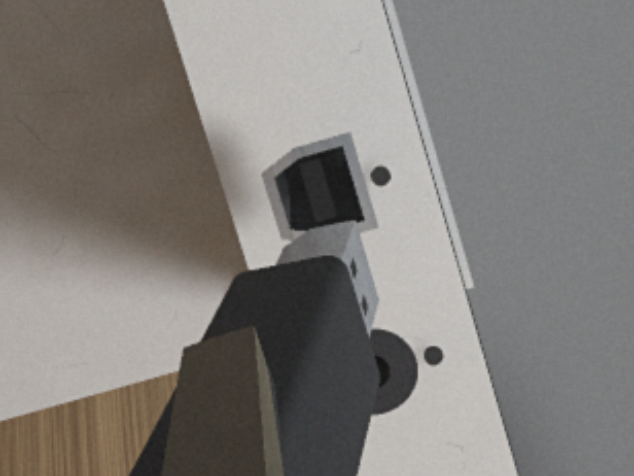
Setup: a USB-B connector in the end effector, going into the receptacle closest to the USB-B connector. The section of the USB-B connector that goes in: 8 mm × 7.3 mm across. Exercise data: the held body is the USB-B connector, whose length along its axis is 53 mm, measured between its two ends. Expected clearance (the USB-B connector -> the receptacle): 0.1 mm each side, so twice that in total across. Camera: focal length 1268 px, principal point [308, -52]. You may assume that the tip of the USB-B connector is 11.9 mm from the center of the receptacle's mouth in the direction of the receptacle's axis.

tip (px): [330, 266]
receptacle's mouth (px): [318, 193]
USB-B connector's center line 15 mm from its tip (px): [299, 347]
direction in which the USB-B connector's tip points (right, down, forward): [0.18, -0.19, 0.96]
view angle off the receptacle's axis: 20.1°
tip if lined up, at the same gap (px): [321, 238]
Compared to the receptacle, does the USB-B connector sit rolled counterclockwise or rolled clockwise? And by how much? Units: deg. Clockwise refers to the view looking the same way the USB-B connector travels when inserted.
0.0°
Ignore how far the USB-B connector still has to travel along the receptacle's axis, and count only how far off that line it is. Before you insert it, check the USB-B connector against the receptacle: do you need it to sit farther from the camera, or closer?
Closer
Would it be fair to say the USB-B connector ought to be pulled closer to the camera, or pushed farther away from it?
pulled
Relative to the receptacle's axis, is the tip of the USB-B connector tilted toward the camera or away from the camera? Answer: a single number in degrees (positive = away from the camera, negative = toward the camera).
-1.2
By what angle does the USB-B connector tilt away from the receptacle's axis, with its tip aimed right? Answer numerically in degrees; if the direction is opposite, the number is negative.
11.5
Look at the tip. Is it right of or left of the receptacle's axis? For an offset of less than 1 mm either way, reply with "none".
none
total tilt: 11.6°
